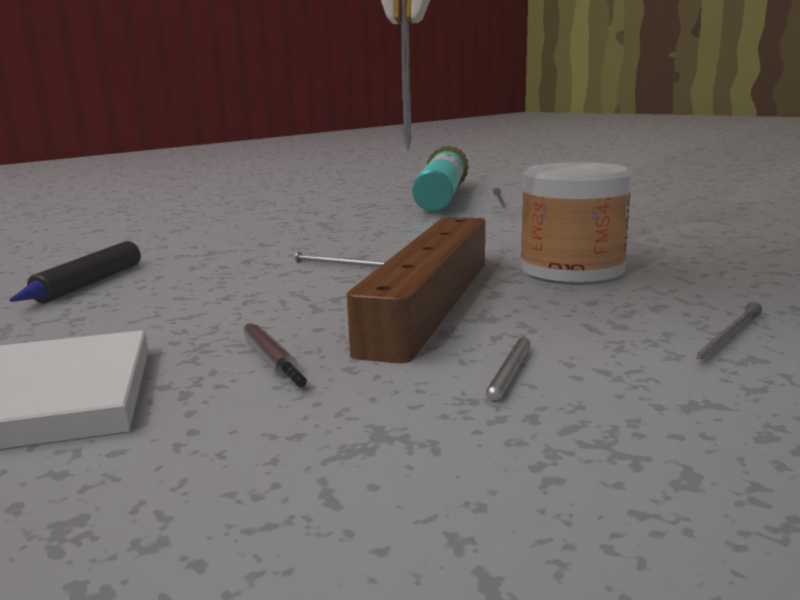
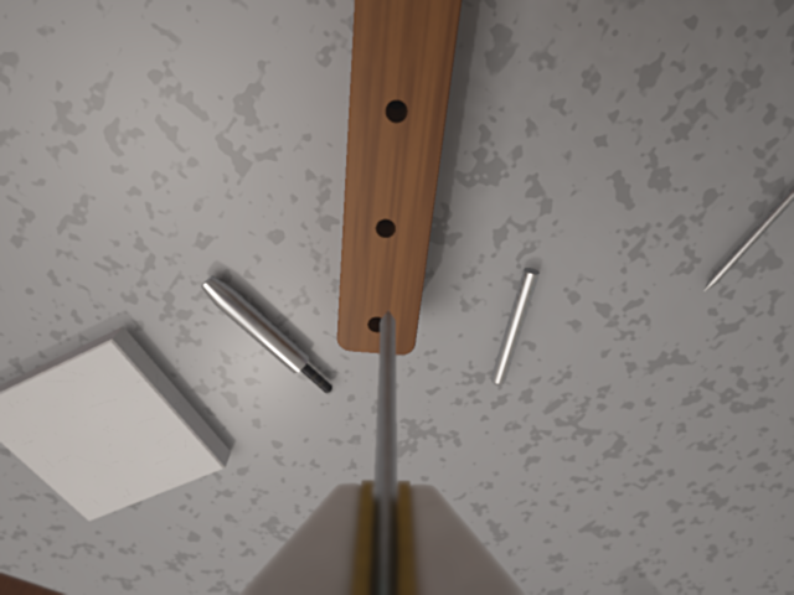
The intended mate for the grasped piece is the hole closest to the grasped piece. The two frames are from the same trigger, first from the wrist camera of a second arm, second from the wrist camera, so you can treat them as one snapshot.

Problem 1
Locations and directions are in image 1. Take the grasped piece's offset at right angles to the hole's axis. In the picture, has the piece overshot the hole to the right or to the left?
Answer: It has overshot to the right.
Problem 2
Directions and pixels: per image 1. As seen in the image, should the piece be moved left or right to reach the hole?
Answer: Left
